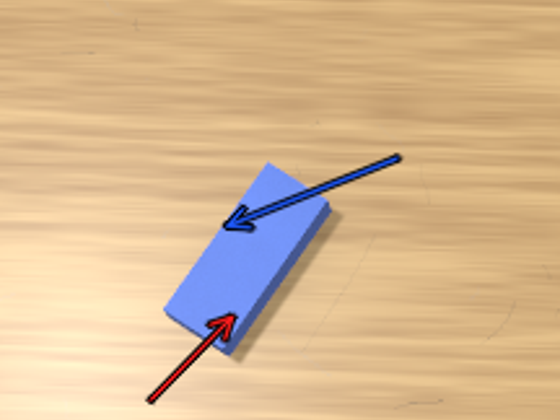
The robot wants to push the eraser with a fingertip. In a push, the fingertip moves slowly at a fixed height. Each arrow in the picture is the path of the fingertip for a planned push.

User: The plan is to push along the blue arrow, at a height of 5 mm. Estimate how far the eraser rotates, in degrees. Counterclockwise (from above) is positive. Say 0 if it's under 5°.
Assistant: 32
